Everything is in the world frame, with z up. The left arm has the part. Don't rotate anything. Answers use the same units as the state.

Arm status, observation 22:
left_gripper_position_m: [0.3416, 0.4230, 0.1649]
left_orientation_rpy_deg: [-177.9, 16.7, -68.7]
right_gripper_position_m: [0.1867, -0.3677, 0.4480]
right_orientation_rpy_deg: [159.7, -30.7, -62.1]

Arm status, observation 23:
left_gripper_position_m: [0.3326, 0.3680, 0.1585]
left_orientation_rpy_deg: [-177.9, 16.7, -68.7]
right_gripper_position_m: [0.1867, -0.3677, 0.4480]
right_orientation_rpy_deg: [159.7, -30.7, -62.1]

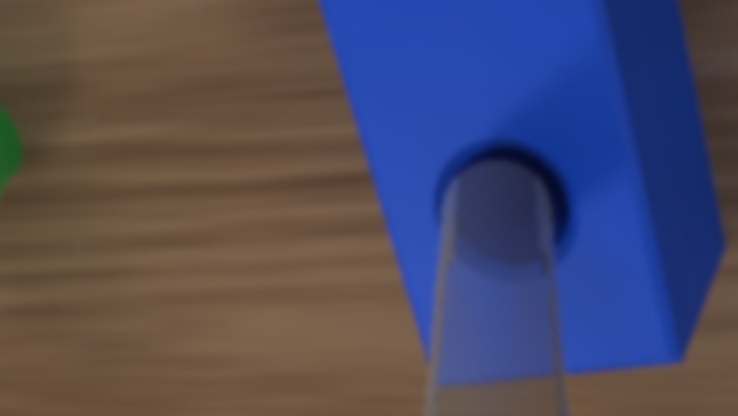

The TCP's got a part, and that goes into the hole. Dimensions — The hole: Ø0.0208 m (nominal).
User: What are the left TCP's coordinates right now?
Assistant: [0.3326, 0.3680, 0.1585]
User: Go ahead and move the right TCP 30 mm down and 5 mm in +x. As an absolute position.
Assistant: [0.1917, -0.3677, 0.4180]
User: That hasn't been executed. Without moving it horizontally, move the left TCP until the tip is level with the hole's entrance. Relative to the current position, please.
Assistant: [0.0000, 0.0000, -0.0049]
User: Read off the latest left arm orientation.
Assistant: [-177.9, 16.7, -68.7]
